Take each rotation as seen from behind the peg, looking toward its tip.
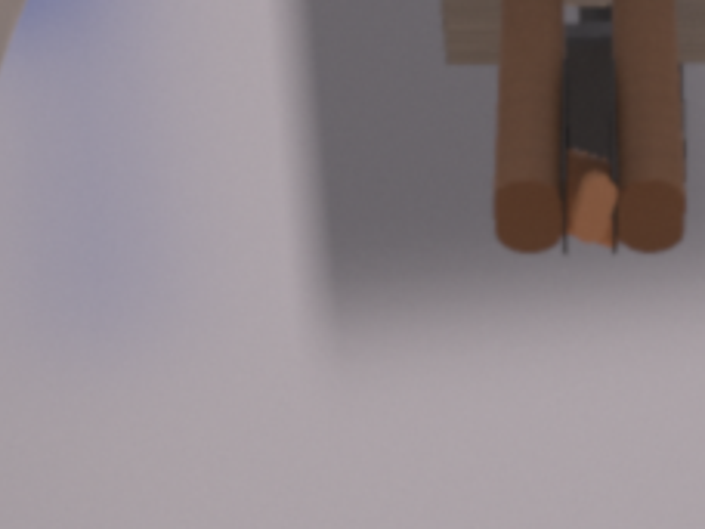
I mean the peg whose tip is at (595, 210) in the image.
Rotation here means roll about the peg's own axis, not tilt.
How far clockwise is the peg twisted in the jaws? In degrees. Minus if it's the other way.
-18
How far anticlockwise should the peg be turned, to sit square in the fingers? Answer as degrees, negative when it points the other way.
-18
